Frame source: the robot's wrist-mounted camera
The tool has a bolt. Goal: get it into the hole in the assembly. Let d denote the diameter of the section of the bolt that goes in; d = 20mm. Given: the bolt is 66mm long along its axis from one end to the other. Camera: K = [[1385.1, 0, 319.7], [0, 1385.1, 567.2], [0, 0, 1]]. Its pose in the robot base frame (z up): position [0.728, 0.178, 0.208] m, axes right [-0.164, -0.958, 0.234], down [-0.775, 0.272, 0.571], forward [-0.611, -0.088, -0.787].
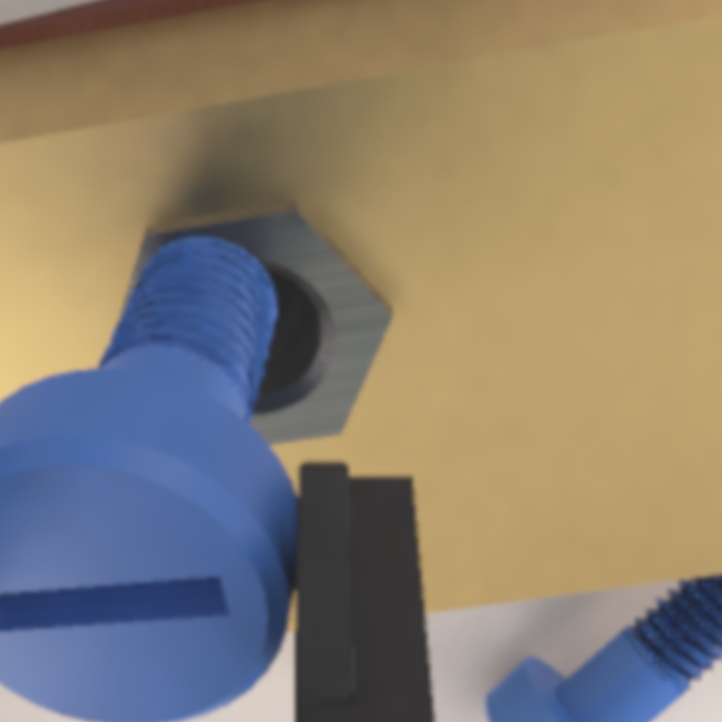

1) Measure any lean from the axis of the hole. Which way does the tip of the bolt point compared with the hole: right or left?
Right

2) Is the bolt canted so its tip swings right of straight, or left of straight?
Right

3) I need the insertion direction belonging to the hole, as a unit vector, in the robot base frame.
[0.00, -0.24, -0.97]

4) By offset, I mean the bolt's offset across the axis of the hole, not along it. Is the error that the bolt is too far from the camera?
No

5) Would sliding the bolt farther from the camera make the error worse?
No

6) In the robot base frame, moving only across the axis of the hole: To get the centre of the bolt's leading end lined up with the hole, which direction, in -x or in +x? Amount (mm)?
8 mm -x

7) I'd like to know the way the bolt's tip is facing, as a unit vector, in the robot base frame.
[-0.02, -0.33, -0.94]

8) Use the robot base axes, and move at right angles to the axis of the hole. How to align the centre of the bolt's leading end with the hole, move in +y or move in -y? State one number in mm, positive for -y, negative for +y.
4

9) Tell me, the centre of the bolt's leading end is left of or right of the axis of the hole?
left

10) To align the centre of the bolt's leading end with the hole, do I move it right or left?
right
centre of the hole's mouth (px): (247, 340)
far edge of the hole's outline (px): (240, 402)
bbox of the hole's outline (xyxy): [174, 272, 321, 403]
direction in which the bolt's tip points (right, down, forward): [0.10, -0.62, 0.78]
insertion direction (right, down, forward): [0.00, -0.62, 0.78]
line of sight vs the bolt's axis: 29 degrees
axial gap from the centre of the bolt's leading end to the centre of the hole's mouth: 1 mm
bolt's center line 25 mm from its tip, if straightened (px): (194, 395)
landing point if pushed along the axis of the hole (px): (208, 296)
